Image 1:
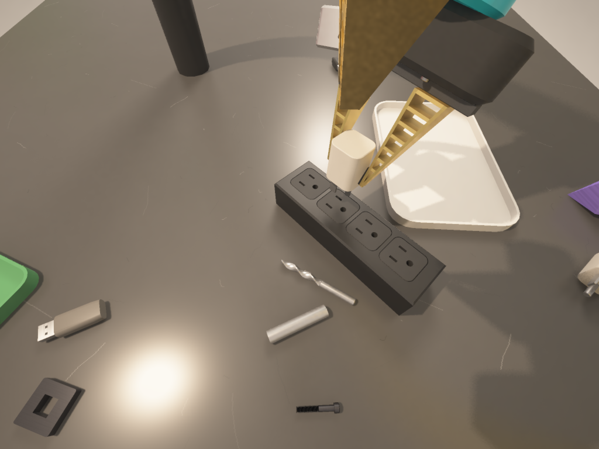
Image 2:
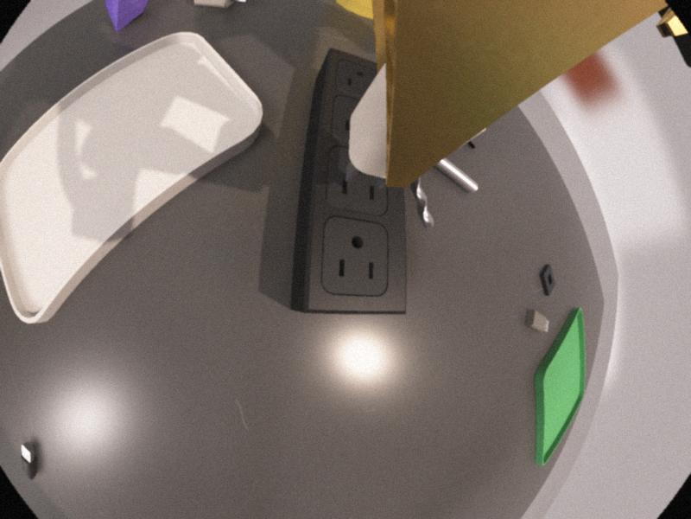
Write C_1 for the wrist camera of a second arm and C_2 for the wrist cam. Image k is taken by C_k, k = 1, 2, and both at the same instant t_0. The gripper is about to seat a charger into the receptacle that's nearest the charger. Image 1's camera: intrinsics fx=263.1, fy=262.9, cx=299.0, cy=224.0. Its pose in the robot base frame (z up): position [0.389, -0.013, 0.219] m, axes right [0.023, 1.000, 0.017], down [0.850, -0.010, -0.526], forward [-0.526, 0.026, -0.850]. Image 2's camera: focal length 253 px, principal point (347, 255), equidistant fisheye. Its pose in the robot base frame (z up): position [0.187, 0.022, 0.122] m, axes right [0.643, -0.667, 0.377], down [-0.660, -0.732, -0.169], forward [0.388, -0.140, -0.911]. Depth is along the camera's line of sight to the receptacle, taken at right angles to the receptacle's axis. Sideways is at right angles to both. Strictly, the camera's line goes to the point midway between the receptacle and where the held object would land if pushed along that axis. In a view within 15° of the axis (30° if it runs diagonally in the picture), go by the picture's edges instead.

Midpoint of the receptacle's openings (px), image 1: (338, 205)
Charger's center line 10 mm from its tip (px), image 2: (375, 153)
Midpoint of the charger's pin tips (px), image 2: (364, 166)
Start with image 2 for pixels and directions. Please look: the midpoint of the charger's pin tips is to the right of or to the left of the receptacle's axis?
Left
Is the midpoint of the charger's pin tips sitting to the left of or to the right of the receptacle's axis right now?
Left
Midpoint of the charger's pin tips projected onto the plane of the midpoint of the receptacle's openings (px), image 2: (349, 182)
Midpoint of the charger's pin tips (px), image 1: (342, 190)
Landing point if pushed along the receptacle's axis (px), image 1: (339, 201)
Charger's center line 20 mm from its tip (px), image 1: (346, 173)
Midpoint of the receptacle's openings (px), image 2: (358, 179)
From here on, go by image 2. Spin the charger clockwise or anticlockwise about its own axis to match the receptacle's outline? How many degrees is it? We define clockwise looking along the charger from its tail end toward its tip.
0°
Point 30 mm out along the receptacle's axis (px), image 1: (343, 182)
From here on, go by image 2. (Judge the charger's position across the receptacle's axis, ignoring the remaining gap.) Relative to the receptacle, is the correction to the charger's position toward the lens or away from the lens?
Away from the lens
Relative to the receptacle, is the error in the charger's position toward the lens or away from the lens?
Toward the lens
